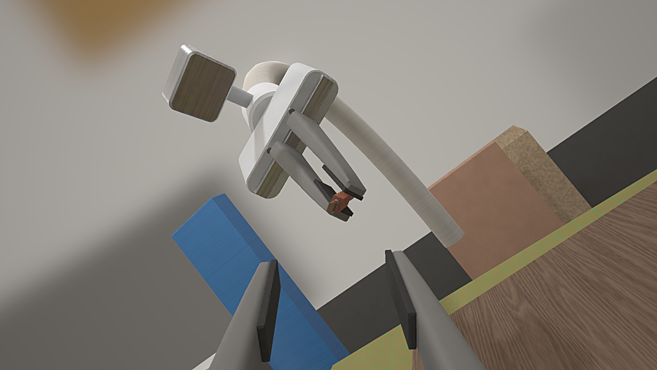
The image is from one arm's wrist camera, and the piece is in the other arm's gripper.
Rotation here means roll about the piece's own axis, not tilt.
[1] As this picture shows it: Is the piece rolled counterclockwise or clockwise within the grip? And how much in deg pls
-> Counterclockwise, 11.0 degrees

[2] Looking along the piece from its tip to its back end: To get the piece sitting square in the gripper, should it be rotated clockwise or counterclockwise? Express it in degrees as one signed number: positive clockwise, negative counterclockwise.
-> +11.0
